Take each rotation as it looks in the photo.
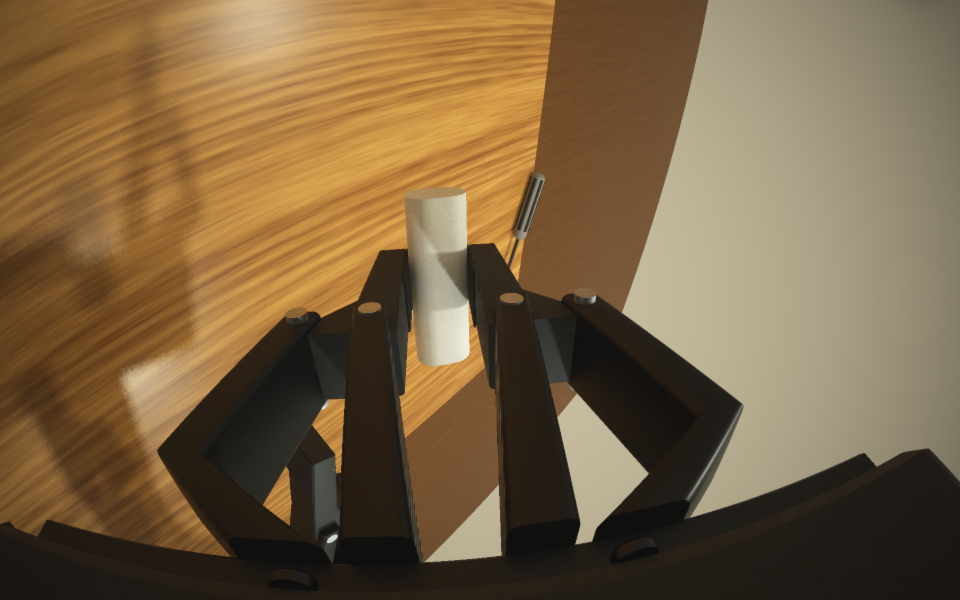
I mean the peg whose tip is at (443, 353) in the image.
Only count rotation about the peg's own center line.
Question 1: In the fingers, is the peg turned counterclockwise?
Yes
